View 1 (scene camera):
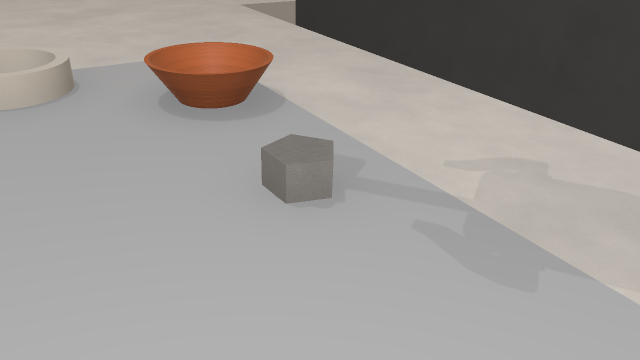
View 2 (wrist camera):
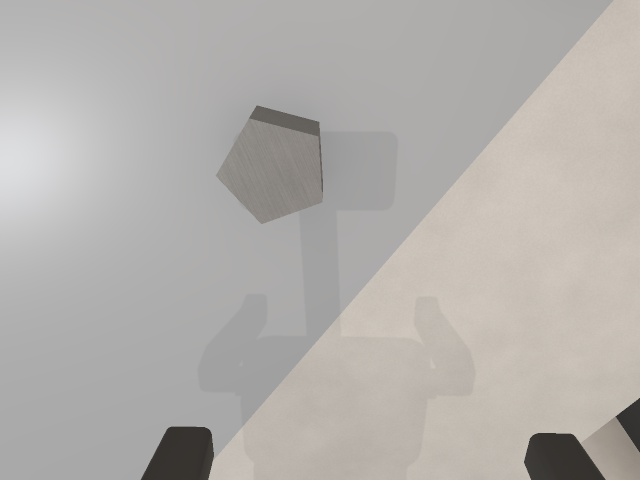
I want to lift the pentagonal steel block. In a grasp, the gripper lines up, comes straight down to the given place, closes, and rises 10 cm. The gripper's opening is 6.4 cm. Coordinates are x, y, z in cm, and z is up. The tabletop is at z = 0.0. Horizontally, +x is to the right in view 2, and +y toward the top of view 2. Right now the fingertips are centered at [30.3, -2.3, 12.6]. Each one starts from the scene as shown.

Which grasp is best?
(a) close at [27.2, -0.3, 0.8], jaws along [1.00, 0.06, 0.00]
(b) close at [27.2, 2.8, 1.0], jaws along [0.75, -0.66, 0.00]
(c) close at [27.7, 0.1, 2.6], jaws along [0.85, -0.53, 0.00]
(a)
